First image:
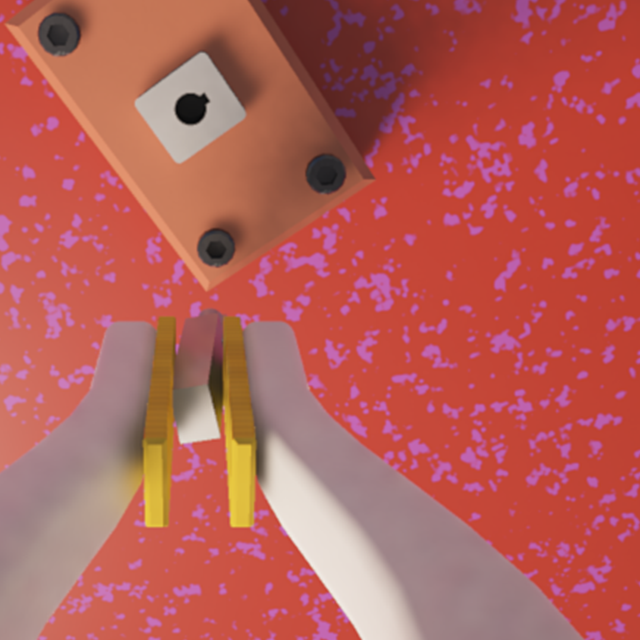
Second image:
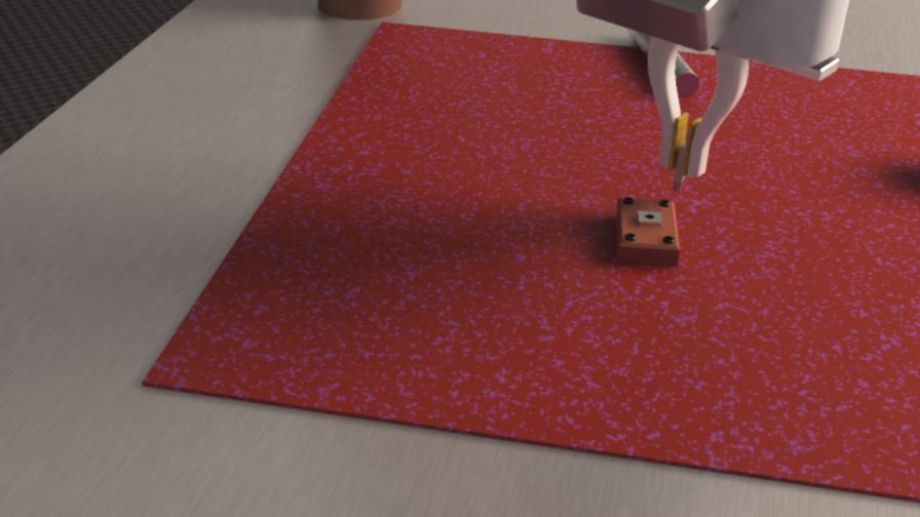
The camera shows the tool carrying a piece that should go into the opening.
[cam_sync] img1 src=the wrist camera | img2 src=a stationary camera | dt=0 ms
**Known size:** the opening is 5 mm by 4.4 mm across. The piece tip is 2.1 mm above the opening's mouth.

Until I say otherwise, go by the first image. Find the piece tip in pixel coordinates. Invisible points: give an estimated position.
x=210, y=318
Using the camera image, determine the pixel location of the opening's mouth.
x=190, y=109
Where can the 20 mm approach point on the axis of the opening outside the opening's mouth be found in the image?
x=188, y=135
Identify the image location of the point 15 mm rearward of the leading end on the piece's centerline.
x=202, y=364
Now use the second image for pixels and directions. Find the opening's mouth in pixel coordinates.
x=649, y=216
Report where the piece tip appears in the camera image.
x=676, y=190
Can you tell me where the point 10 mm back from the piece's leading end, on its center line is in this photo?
x=680, y=174
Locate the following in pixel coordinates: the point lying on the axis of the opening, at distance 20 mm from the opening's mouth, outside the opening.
x=654, y=182
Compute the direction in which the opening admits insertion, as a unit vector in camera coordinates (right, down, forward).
[-0.03, 0.84, 0.55]
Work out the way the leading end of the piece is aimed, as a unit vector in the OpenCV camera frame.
[-0.09, 0.80, 0.59]
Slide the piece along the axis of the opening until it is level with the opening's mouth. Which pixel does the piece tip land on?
x=676, y=193
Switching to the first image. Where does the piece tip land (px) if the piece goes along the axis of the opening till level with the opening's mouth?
x=210, y=313
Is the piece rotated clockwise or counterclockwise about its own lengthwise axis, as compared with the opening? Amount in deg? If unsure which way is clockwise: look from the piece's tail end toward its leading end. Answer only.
23° clockwise
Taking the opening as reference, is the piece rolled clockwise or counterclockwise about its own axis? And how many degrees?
23° clockwise
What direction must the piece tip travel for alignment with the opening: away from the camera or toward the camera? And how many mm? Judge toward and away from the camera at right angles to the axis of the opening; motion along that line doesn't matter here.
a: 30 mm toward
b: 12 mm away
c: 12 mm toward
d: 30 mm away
a
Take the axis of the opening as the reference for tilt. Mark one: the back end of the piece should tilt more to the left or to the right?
right
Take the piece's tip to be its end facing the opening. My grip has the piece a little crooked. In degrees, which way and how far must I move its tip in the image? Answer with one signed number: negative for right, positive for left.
5°
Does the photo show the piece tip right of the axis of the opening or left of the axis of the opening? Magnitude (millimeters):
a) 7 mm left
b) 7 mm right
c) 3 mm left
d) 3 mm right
d
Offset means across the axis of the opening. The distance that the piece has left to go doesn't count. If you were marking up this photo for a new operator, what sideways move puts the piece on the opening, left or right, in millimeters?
Left, 3 mm
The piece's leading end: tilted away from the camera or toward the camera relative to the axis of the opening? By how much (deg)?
0°
